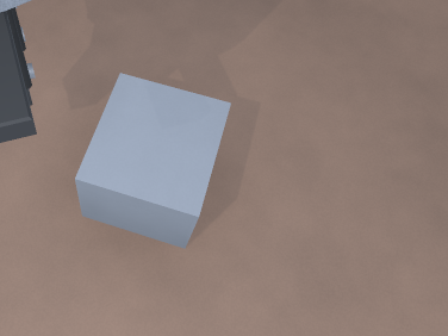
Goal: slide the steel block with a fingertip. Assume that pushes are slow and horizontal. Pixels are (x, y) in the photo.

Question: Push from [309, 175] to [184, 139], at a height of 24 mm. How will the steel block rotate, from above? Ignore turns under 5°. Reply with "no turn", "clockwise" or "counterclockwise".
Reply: counterclockwise
